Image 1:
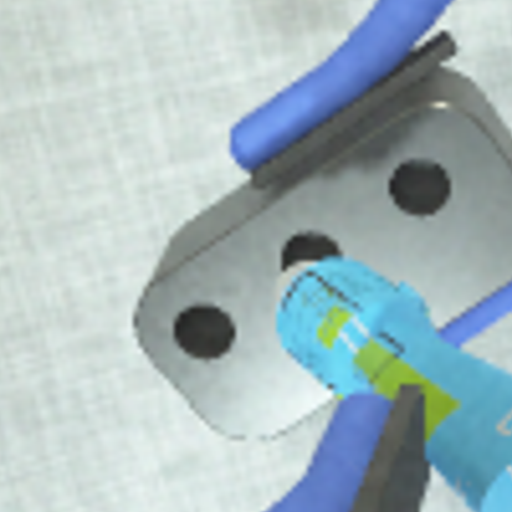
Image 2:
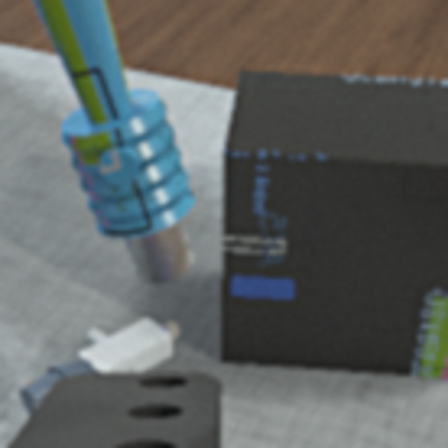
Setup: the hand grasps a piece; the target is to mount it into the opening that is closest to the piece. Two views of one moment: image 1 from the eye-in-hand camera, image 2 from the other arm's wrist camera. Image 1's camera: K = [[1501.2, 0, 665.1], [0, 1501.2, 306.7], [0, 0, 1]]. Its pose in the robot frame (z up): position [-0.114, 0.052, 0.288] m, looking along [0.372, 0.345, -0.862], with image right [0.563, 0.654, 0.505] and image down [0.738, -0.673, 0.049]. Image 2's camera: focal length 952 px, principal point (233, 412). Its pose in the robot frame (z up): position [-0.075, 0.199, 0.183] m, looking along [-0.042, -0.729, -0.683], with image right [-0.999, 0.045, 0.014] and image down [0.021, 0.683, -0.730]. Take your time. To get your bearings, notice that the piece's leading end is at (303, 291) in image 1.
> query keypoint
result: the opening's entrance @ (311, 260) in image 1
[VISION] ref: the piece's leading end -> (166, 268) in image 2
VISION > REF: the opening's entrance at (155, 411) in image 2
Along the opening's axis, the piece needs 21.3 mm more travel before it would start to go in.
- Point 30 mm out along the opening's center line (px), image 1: (293, 342)
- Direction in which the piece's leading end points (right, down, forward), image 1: [-0.57, -0.31, 0.76]
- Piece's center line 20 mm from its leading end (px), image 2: (118, 134)
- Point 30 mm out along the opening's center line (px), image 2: (149, 203)
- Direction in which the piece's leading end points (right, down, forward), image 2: [0.26, 0.76, 0.60]
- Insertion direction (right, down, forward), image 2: [0.01, 0.96, 0.27]
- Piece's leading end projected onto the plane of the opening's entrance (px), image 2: (170, 415)
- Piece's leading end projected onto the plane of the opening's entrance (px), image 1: (315, 237)
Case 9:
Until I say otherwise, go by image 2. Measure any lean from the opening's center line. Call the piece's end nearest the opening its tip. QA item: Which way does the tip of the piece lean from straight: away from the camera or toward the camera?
The tip leans 21° away from the camera.
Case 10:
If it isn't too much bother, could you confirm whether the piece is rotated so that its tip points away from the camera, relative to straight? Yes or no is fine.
Yes
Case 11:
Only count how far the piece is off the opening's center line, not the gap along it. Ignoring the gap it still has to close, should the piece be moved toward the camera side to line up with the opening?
No
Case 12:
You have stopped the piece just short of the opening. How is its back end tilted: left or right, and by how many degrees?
Left, 16°
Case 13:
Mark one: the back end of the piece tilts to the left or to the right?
left
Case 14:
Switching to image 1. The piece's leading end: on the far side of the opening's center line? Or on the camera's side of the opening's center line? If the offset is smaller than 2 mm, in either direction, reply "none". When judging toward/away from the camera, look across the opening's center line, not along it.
Camera's side
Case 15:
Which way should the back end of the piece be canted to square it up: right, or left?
It should be canted left.
